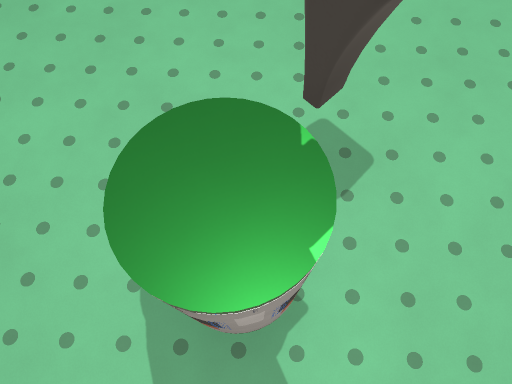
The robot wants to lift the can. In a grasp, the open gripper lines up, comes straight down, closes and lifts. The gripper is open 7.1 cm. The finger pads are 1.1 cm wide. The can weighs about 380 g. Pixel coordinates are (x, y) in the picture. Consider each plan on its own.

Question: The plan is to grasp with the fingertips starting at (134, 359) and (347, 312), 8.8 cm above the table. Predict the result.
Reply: It slips out as the fingers close.

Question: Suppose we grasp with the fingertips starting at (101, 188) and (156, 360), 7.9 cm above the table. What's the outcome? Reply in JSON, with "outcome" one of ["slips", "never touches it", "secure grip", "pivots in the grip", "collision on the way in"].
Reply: {"outcome": "slips"}
